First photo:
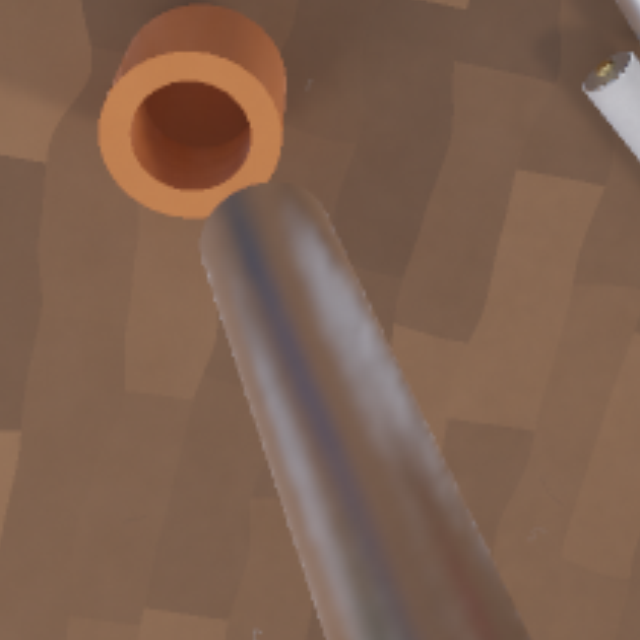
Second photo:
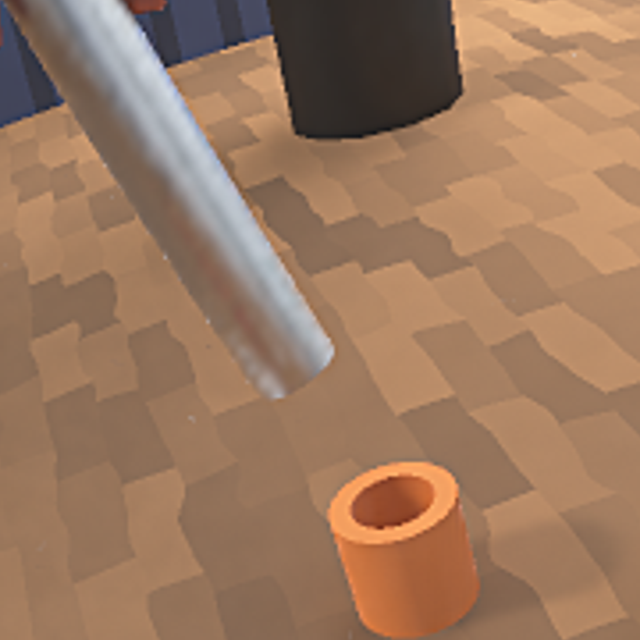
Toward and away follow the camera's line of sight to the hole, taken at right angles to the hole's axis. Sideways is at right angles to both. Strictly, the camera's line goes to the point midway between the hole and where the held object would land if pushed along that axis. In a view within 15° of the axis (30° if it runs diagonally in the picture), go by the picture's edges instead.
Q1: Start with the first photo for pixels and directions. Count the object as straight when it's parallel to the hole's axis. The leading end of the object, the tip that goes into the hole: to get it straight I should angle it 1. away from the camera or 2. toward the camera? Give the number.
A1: 1

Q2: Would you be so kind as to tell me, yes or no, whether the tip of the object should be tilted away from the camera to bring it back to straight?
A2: Yes

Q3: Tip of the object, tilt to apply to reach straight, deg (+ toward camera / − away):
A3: -5°

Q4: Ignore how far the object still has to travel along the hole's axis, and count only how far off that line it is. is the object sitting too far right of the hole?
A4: yes

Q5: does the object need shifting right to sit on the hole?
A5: no

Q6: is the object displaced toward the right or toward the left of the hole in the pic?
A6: toward the right

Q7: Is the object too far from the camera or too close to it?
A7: Too close to the camera, by 2.9 mm.

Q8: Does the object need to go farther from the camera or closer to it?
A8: Farther from the camera, by 2.9 mm.

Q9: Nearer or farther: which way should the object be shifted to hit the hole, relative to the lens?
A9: Farther

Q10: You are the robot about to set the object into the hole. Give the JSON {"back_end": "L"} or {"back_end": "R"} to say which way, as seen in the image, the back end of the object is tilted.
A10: {"back_end": "R"}

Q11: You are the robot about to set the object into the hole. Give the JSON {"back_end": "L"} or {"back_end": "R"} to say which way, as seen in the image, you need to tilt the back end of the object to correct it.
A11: {"back_end": "L"}
